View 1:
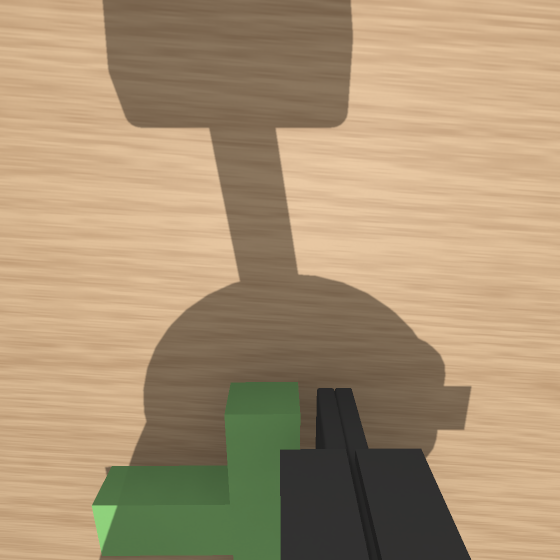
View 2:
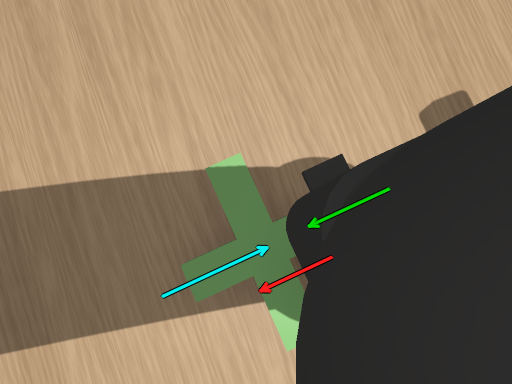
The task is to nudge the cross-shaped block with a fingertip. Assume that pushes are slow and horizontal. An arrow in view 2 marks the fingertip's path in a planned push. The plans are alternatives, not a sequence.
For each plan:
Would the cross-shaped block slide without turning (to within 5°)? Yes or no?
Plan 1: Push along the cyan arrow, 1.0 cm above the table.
Yes
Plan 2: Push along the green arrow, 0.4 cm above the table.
Yes
